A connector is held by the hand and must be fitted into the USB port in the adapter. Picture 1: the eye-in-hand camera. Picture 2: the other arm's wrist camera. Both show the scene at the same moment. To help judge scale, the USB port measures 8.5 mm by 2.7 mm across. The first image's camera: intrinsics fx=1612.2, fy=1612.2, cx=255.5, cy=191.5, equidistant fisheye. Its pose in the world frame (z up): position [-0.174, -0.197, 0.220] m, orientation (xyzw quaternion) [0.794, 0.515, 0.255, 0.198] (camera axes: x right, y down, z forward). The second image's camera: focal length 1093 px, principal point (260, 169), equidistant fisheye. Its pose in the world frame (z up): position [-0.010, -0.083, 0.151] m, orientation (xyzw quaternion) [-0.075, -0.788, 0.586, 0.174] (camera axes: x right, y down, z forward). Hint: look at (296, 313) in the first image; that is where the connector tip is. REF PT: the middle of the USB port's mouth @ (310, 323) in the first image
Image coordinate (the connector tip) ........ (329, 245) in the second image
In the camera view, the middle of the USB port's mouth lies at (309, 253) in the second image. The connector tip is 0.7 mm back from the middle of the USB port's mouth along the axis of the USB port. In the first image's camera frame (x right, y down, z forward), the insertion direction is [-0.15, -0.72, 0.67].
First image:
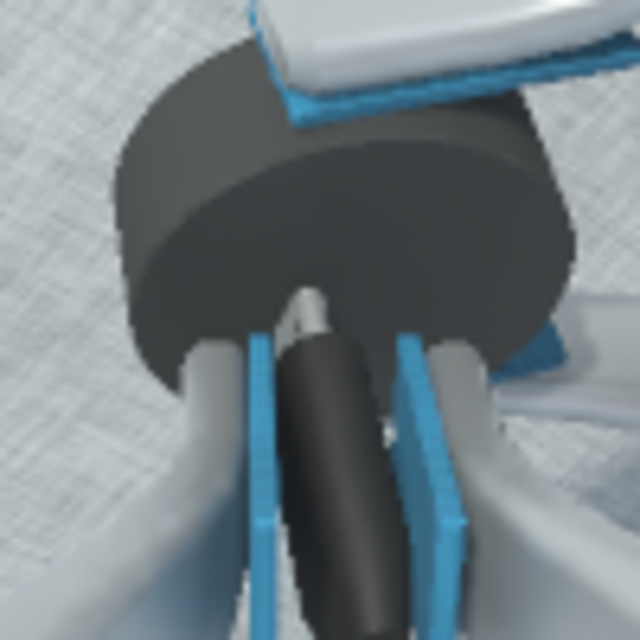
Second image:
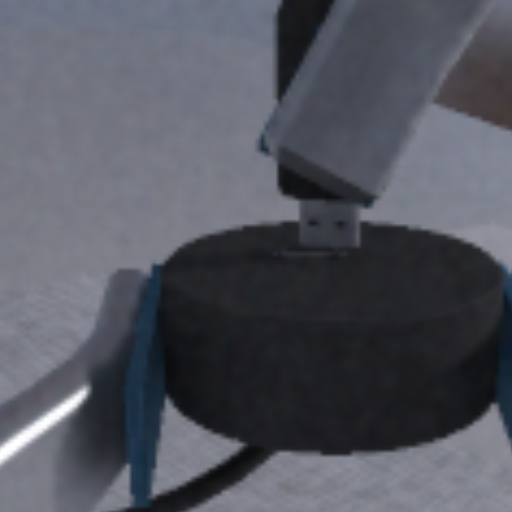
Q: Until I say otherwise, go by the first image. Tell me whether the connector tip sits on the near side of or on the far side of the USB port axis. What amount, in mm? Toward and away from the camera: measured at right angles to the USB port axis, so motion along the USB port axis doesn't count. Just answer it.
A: Near side, 3.0 mm

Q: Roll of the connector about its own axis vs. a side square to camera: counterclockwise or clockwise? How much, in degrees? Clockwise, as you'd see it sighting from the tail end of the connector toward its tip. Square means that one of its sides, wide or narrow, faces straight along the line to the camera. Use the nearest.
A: Can't tell exactly from this view: somewhere between 53 degrees clockwise and 24 degrees clockwise. I'd look again from closer, or from another side.

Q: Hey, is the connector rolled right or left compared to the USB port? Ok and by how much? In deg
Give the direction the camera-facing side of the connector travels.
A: Right, 18 degrees

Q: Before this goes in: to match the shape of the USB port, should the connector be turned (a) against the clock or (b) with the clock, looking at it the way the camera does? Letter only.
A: a

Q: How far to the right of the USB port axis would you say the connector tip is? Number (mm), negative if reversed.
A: -1.1

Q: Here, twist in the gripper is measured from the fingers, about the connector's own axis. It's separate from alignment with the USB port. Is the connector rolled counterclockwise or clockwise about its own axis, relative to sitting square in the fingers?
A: Clockwise
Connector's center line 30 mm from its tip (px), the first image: (358, 592)
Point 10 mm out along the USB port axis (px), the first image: (329, 407)
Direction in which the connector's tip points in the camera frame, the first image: [-0.16, -0.74, 0.66]
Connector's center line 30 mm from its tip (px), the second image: (326, 17)
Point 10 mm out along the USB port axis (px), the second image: (310, 179)
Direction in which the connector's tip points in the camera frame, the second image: [0.02, 0.98, 0.22]
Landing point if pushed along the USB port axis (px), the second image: (329, 250)
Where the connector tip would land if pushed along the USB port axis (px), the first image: (294, 307)
